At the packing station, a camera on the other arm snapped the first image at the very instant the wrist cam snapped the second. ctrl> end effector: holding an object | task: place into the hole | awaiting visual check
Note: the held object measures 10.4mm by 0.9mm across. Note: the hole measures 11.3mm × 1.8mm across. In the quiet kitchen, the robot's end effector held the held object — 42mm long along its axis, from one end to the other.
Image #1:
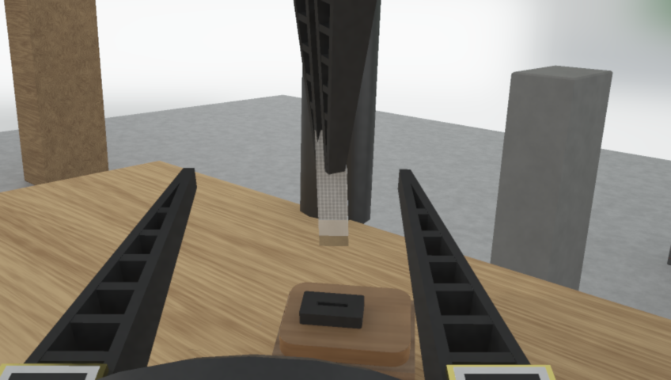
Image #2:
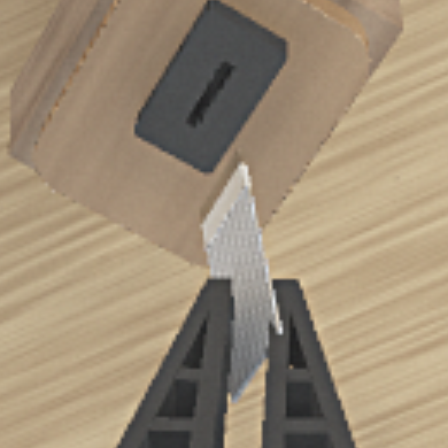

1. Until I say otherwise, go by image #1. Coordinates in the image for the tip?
x=334, y=245
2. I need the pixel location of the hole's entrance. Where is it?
x=332, y=304
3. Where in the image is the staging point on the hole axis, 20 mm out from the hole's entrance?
x=332, y=258
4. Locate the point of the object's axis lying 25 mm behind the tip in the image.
x=331, y=178
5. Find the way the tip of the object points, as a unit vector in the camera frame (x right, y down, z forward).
[0.03, 0.94, 0.33]
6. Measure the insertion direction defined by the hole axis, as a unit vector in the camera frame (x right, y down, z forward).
[-0.01, 0.89, 0.47]
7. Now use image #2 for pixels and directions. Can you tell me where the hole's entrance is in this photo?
x=209, y=95
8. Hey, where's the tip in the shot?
x=221, y=180
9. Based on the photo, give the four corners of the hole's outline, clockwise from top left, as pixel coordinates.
x=223, y=61, x=234, y=67, x=195, y=128, x=184, y=122
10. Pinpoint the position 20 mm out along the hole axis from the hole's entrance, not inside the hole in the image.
x=199, y=157
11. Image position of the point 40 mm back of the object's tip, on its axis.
x=254, y=356
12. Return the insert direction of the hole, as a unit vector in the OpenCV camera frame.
[-0.01, -0.55, 0.84]
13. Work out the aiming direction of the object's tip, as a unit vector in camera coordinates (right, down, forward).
[-0.16, -0.57, 0.81]
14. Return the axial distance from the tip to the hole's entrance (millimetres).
23.2 mm
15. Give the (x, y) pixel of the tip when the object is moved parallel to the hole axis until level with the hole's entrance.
x=231, y=107
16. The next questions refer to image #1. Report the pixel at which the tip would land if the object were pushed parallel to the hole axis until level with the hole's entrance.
x=333, y=298
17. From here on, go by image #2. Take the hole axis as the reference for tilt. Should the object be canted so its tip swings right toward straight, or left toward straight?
Right
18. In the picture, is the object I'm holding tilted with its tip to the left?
Yes
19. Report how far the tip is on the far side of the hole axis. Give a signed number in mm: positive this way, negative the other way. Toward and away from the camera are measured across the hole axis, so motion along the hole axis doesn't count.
+1.3
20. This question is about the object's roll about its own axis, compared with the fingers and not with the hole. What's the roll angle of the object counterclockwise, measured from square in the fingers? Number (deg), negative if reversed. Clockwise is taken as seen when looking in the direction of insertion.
-31.1
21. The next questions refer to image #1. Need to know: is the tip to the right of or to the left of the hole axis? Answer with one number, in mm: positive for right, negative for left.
+0.3
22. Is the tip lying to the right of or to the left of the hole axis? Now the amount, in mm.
Right, 0.3 mm
